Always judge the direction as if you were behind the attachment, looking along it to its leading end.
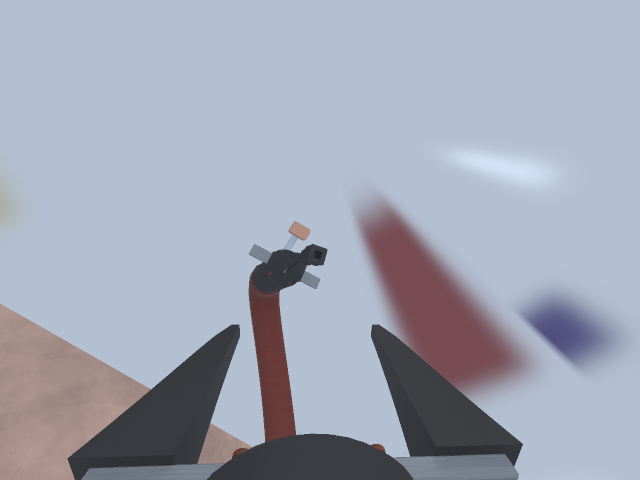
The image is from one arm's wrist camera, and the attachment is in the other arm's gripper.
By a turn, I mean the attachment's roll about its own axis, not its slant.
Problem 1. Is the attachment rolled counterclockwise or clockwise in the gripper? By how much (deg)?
Clockwise, 11°
